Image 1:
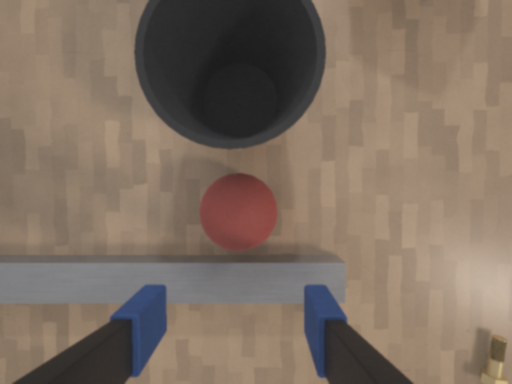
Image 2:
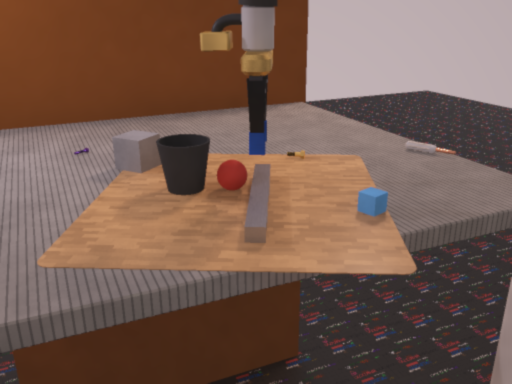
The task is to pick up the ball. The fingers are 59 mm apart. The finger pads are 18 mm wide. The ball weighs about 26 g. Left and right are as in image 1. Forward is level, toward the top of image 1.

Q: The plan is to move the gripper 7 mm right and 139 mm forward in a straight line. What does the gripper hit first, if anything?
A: The cup
